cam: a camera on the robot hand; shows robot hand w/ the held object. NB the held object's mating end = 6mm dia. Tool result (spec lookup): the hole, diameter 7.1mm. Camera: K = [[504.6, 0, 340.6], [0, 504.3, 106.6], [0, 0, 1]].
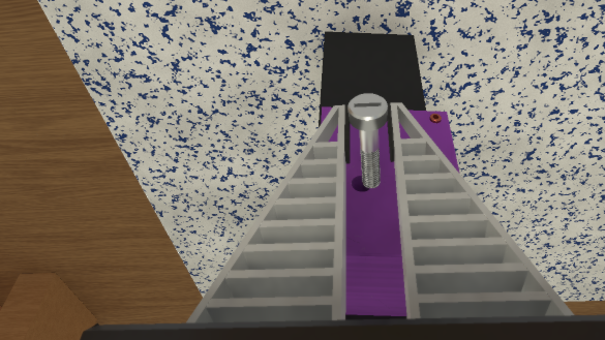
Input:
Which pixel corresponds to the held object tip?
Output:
[371, 181]

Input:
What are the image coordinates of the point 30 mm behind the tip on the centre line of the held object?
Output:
[368, 116]

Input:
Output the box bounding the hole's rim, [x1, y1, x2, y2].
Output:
[351, 175, 371, 191]

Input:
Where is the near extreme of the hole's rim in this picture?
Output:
[360, 191]

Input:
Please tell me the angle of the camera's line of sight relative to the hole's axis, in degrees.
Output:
39°

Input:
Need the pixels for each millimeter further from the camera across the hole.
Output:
2.3

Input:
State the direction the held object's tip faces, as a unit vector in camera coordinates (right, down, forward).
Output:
[0.07, 0.74, 0.67]

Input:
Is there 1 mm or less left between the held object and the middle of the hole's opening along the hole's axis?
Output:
No

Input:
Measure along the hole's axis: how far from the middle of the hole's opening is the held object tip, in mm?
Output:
5.7 mm

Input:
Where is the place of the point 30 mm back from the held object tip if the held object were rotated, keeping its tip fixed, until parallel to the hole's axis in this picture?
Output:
[379, 116]

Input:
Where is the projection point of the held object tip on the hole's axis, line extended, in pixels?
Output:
[362, 172]

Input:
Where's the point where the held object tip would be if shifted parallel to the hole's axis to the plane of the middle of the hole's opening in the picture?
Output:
[370, 192]

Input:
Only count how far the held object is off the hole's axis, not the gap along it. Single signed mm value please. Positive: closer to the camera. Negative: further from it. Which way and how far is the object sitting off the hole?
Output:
3.5

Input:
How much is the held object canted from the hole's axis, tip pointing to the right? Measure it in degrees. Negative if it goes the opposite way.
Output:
6

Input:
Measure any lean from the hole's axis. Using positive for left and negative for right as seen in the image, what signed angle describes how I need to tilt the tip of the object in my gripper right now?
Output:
6°

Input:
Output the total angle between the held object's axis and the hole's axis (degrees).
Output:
6°
